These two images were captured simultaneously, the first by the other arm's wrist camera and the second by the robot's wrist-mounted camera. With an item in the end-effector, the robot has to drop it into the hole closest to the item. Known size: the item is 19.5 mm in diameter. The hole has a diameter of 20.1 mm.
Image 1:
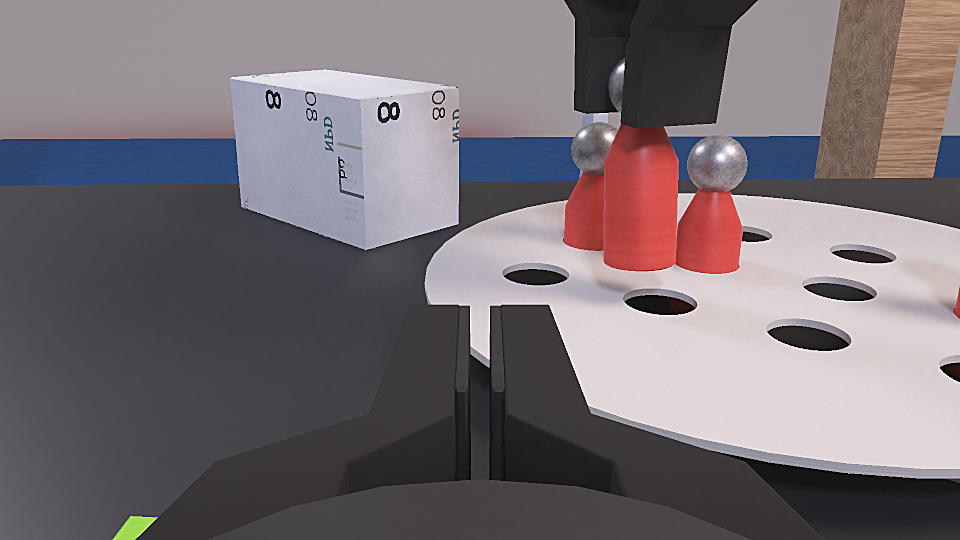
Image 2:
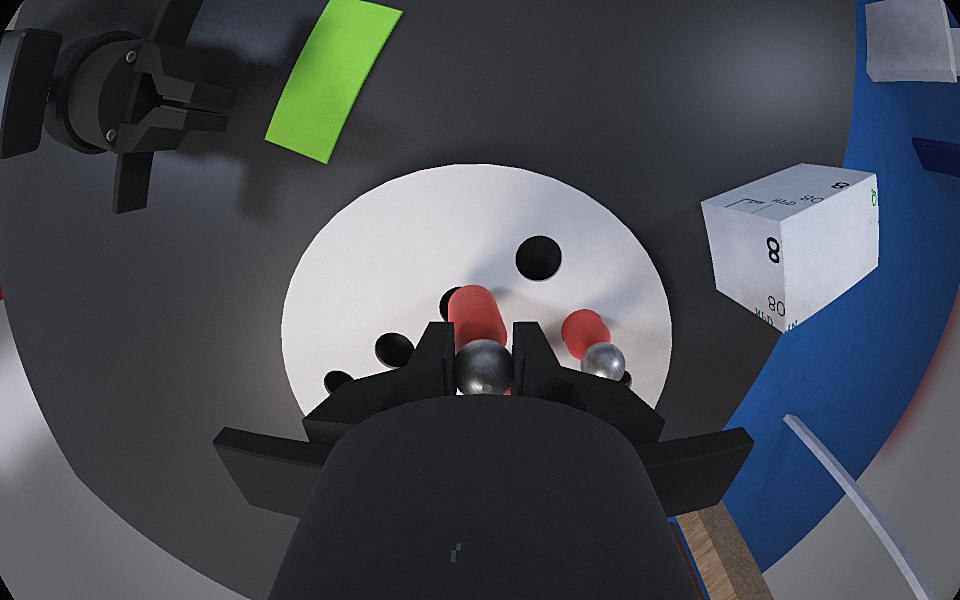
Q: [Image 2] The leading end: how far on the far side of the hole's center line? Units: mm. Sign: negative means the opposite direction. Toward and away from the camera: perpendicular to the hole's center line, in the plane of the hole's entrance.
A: -5

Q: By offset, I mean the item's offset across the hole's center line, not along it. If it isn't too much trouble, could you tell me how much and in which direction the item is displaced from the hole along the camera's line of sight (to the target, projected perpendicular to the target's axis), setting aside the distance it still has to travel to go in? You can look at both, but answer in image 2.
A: 5 mm toward the camera

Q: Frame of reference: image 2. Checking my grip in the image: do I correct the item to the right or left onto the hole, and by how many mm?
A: Left, 4 mm

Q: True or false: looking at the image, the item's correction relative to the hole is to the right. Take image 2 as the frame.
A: False

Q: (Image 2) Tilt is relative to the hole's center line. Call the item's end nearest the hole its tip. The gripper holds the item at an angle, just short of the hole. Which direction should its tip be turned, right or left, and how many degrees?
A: Right, 5 degrees

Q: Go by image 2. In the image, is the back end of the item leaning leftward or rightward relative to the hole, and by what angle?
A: Rightward, 5°

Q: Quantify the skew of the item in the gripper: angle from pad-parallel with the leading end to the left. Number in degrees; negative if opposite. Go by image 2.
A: 6
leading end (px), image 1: [639, 262]
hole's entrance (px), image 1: [659, 301]
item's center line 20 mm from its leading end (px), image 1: [640, 190]
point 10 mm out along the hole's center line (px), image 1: [663, 266]
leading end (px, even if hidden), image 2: [472, 307]
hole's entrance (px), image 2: [462, 308]
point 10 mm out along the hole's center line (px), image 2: [460, 317]
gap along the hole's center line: 10 mm
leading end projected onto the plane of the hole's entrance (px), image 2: [472, 298]
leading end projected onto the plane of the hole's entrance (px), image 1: [636, 297]
